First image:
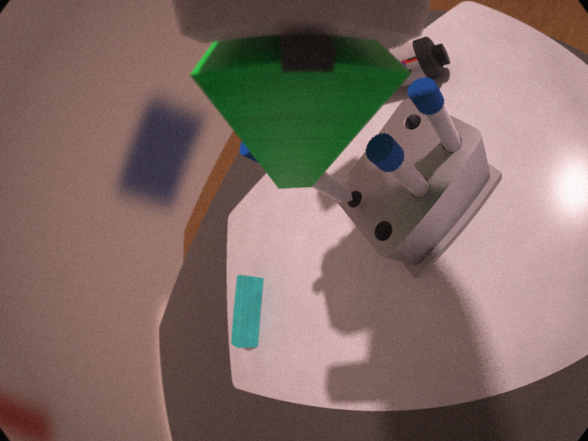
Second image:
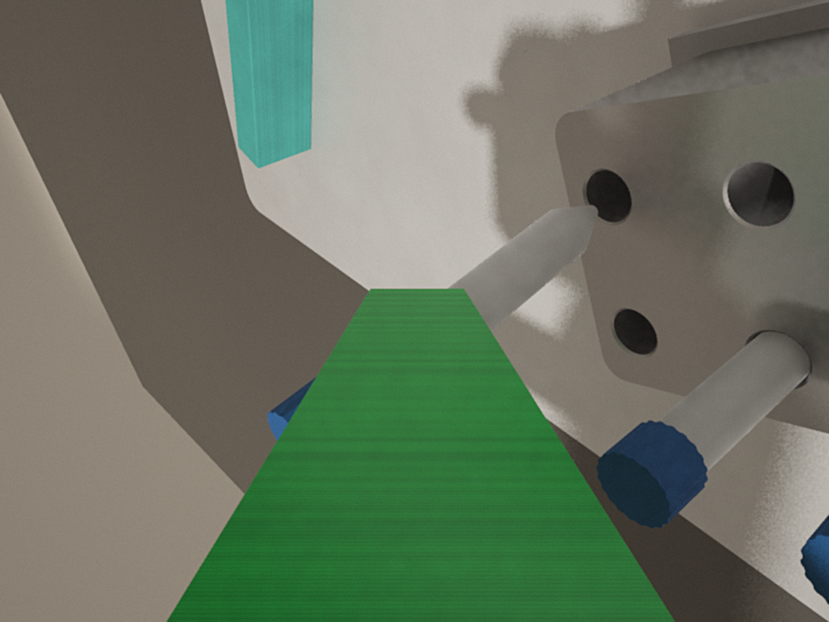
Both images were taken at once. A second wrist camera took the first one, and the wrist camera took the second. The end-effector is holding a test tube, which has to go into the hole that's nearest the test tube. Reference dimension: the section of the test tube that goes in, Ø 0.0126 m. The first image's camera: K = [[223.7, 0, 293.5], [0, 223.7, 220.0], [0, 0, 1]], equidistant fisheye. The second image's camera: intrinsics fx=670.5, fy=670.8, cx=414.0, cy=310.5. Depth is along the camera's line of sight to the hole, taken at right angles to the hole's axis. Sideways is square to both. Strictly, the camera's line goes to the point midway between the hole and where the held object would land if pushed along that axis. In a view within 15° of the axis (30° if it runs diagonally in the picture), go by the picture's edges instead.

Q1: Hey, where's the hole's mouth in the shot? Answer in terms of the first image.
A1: [354, 198]
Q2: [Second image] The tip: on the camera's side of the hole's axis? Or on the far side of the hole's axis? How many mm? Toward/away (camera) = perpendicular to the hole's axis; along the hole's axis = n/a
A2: 1.4 mm to the far side
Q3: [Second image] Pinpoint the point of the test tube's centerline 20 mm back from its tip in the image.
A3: [542, 251]
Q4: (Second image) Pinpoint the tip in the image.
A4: [592, 211]
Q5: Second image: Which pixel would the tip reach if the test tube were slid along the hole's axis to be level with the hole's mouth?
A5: [604, 204]
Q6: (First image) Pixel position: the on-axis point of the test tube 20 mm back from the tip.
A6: [335, 189]
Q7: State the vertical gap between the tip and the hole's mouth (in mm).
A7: 4.7
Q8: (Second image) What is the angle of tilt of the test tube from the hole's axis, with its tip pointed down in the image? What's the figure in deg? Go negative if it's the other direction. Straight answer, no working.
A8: -7
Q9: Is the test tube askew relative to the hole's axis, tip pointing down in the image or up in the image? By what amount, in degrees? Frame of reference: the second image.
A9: 7° up
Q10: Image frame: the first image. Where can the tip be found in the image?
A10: [350, 198]
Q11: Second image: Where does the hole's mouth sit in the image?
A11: [606, 197]
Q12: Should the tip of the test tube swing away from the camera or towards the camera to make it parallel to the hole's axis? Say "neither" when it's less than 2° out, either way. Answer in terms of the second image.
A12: neither
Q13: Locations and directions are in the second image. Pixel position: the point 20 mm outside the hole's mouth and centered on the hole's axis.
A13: [550, 228]
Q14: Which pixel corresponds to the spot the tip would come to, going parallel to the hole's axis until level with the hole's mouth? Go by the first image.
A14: [354, 200]
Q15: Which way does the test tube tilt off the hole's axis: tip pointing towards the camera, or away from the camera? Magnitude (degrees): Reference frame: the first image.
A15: 7° away
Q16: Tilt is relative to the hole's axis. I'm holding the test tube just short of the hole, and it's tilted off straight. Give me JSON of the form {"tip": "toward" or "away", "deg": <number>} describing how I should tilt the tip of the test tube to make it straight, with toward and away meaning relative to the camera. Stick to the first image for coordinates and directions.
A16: {"tip": "toward", "deg": 7}
